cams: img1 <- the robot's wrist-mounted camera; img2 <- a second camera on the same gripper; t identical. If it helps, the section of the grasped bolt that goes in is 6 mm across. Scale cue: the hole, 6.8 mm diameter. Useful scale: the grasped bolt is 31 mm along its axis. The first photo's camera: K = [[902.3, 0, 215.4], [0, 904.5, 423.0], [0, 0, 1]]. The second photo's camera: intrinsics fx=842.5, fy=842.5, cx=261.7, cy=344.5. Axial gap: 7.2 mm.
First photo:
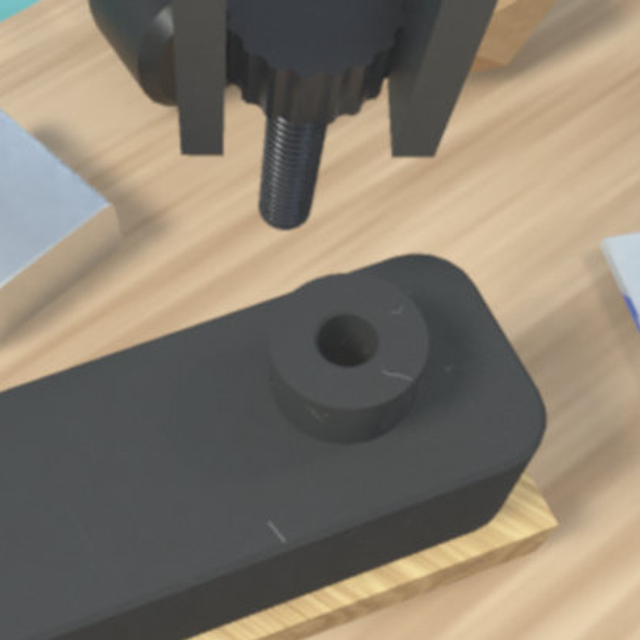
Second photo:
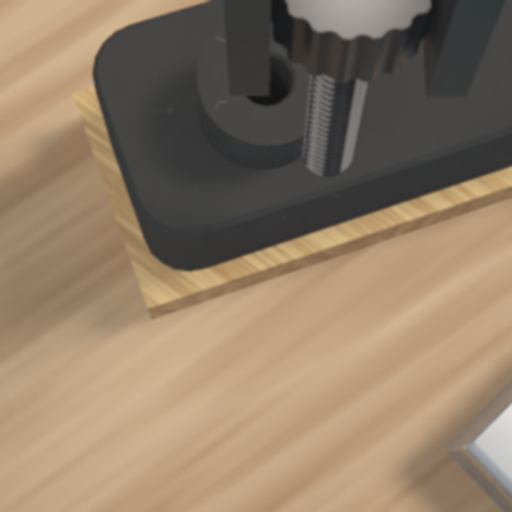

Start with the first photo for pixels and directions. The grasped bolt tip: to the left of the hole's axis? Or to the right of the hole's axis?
left
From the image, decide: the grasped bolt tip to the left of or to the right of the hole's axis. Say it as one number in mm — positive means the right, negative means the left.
-8
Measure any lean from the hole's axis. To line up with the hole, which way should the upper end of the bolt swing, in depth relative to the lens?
Away from the lens
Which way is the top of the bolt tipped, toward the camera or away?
toward
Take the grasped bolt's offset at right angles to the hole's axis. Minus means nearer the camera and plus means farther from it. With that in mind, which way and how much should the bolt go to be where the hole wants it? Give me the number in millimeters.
-12 mm
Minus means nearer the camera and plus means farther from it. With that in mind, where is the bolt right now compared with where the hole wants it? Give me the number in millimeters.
+12 mm
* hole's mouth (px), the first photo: (348, 338)
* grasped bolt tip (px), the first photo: (284, 207)
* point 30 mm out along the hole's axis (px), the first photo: (371, 143)
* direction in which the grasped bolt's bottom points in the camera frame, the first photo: [0.00, 0.29, 0.96]
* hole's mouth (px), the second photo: (266, 79)
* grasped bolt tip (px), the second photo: (327, 155)
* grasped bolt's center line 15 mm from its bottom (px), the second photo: (338, 80)
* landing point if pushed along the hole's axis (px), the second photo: (318, 175)
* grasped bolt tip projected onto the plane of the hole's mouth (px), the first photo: (284, 248)
